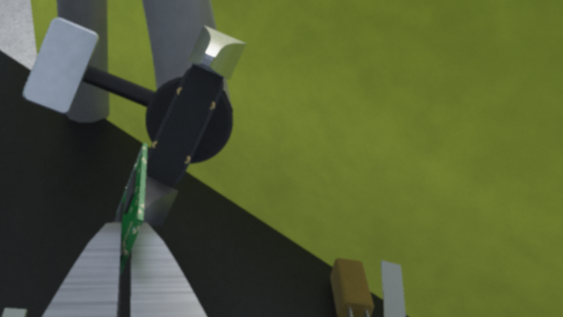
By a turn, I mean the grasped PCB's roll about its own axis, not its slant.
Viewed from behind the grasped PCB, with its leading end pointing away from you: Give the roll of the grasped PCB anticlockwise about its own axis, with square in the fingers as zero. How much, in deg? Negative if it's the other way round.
-20
